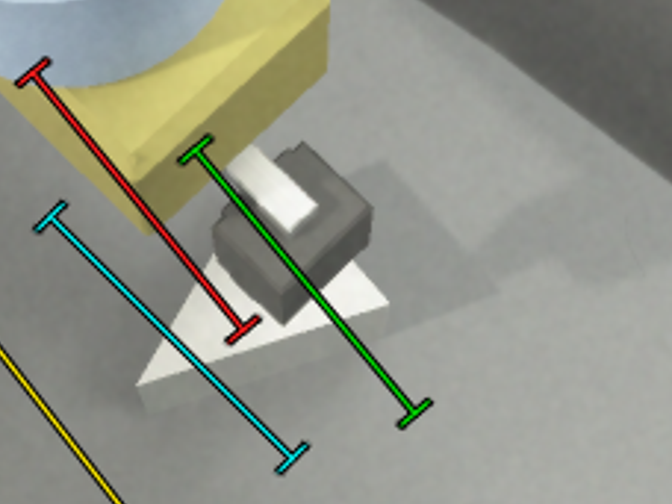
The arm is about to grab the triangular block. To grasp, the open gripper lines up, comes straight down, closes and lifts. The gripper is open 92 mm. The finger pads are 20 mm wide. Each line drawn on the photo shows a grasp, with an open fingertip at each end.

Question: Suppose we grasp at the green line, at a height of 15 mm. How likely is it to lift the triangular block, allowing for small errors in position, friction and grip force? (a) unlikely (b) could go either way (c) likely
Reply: c
